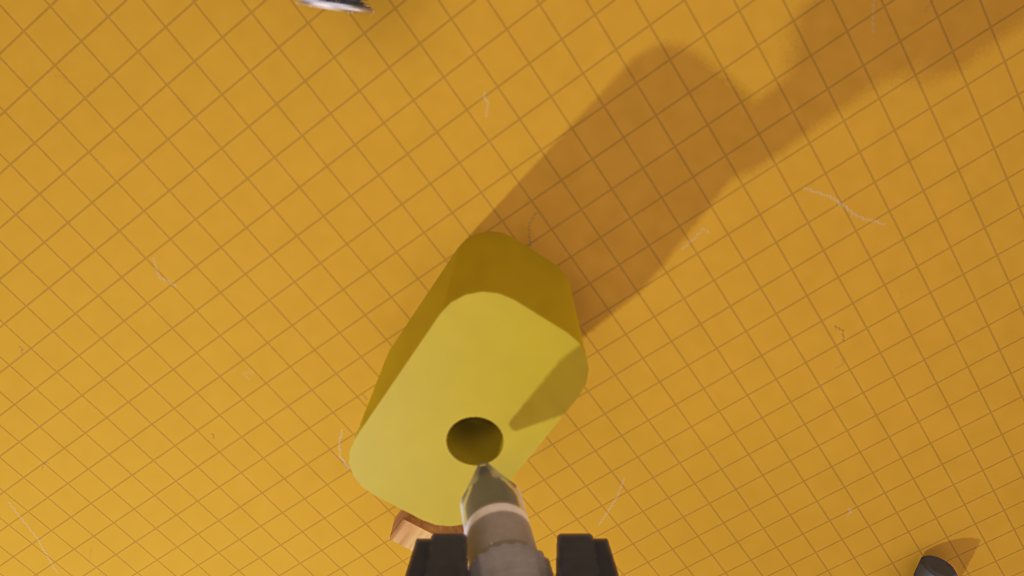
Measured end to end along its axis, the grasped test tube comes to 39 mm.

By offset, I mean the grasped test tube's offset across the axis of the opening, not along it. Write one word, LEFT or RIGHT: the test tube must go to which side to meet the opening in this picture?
LEFT
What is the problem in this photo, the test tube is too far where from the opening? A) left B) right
B
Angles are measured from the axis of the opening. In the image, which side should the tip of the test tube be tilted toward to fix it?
Right
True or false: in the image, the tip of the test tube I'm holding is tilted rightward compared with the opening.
False
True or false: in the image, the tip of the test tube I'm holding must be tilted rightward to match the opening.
True
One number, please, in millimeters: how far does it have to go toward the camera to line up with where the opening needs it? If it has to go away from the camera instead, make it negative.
+2.0 mm
